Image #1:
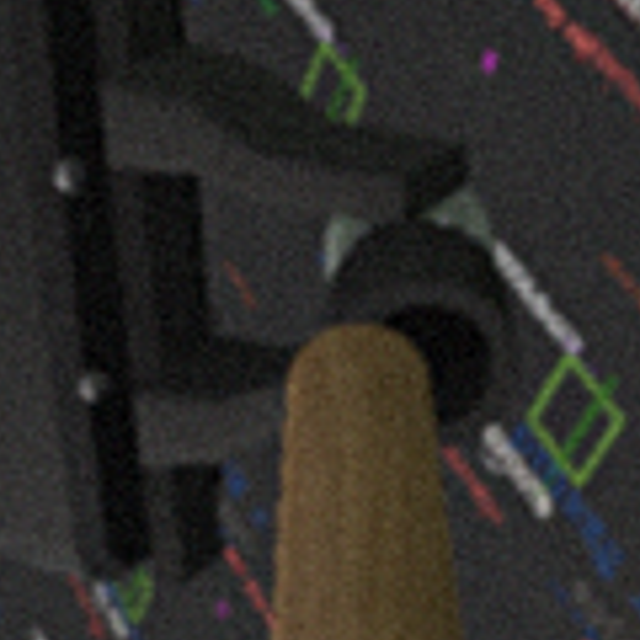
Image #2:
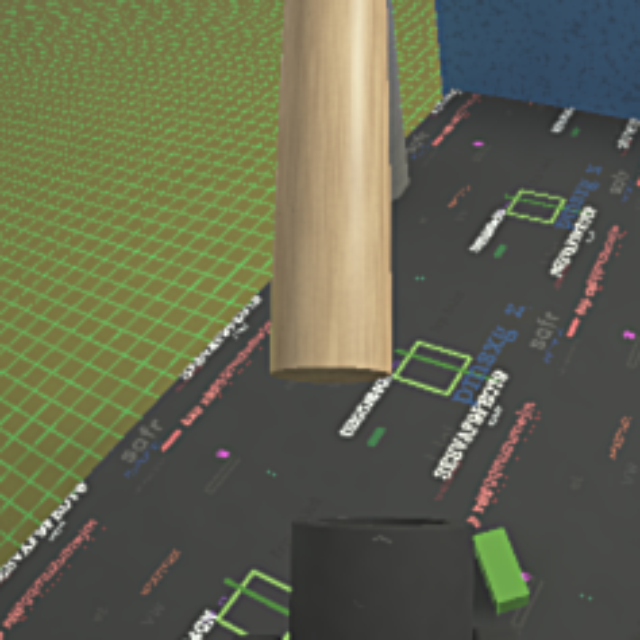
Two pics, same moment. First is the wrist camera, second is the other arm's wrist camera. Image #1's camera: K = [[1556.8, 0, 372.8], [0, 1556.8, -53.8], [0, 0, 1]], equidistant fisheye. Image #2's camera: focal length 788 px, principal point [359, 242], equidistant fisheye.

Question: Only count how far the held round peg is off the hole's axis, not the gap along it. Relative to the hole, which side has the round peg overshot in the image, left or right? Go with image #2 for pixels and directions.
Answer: Left
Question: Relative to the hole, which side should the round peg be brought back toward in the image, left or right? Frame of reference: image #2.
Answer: Right
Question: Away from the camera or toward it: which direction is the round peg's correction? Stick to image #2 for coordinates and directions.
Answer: Away from the camera.
